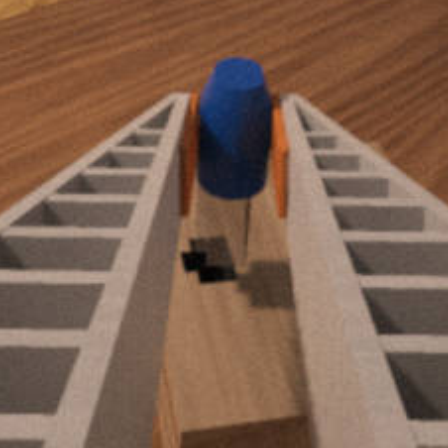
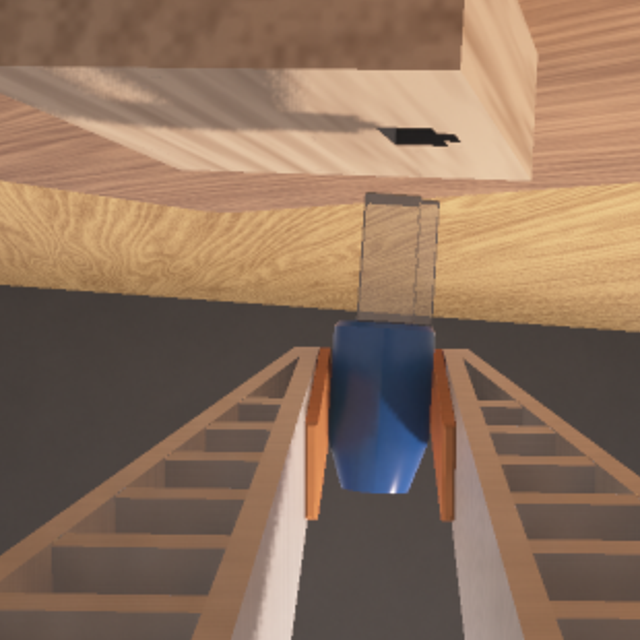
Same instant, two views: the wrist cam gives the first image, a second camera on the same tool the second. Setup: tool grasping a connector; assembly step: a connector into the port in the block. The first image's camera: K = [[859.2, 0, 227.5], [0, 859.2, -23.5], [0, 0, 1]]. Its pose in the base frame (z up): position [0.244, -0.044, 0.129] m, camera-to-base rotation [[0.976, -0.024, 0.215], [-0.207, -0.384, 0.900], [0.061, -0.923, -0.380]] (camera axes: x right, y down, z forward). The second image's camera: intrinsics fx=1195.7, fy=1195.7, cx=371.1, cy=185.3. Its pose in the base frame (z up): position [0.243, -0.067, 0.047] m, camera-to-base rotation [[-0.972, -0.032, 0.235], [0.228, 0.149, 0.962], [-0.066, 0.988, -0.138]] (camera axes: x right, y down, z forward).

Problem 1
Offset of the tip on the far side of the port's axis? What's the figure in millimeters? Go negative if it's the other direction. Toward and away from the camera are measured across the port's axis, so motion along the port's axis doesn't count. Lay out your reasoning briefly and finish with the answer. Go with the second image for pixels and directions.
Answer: The second image: tip at (393, 199), port at (412, 137)
The first image: tip at (226, 244), port at (213, 259)
Let g be the gap along the axis, d the offset away from the second image's camera, and s the offset to the right in the second image
s ≈ -1.9 mm
In the second image it looks 7.7 mm out along the axis: 0.98 g + 0.18 d = 7.7
In the first image it looks 2.6 mm out along the axis: 0.76 g + 0.65 d - 0.02 s = 2.6
Solving: g = 9.1 mm, d = -6.7 mm
=> -6.7

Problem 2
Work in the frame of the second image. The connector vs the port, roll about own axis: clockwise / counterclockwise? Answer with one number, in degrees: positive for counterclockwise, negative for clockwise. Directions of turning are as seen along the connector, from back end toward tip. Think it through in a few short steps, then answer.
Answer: Across its tip, its midline runs from (356, 197) to (429, 202)
Matched to the port, that would run from (357, 198) to (429, 200)
So it's rolled about 13° clockwise
=> -13
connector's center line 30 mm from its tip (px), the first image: (237, 94)
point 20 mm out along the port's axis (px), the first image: (219, 168)
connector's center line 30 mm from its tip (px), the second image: (376, 453)
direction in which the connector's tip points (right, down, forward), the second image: [0.07, -0.99, 0.14]
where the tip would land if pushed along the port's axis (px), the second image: (397, 126)
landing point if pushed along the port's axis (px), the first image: (223, 285)
